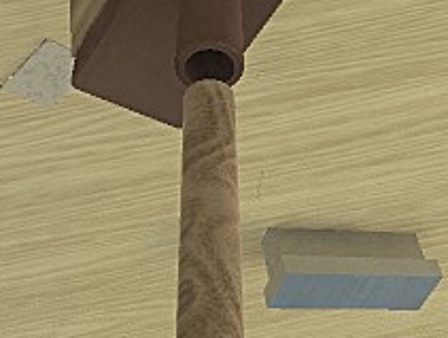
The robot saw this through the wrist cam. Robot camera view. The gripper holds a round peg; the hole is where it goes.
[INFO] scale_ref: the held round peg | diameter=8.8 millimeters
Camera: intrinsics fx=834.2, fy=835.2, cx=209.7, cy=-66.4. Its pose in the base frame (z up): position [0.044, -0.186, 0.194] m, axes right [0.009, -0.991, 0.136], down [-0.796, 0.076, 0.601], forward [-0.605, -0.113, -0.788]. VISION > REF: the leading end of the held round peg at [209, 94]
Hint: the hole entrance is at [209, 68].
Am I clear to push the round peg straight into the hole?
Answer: Yes. It's lined up and straight, so push it straight in.
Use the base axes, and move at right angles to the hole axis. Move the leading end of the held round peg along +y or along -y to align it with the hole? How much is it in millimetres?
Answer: 0.0 mm
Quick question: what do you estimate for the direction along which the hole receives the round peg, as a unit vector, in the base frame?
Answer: [-0.07, -0.14, -0.99]
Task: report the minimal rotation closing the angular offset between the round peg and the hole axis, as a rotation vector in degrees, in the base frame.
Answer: [0, 0, 0]
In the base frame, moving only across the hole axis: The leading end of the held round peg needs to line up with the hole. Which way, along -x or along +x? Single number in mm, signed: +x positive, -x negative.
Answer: +0.1
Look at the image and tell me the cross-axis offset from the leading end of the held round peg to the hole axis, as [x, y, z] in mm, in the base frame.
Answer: [0.1, 0.0, 0.0]
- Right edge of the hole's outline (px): [234, 68]
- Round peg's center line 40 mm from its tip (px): [209, 306]
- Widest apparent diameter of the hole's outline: 50 px
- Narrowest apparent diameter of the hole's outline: 37 px
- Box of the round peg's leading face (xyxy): [189, 79, 229, 109]
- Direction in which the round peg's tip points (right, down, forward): [0.00, -0.54, 0.84]
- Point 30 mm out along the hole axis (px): [209, 204]
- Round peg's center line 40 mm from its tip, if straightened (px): [209, 306]
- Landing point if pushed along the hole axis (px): [209, 68]
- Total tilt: 0°
